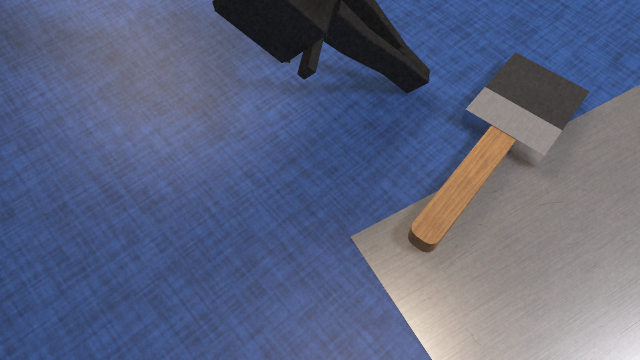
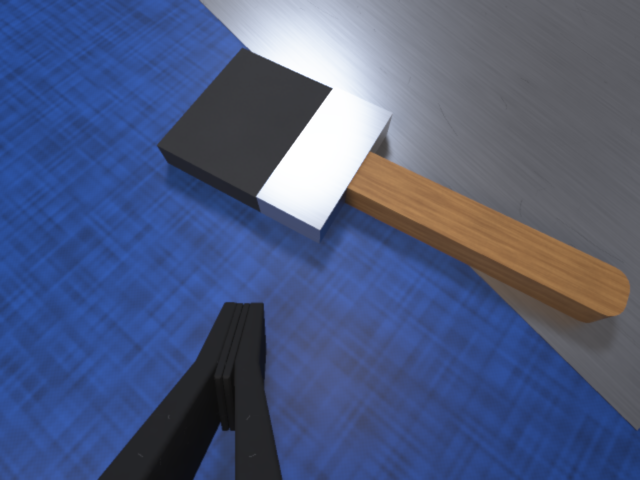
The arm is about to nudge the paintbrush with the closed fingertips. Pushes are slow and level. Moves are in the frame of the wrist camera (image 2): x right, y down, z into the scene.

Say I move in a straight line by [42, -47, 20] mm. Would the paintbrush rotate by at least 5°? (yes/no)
yes

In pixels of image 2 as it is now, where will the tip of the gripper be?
[367, 189]

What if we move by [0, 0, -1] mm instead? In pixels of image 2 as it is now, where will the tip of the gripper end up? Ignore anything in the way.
[245, 327]
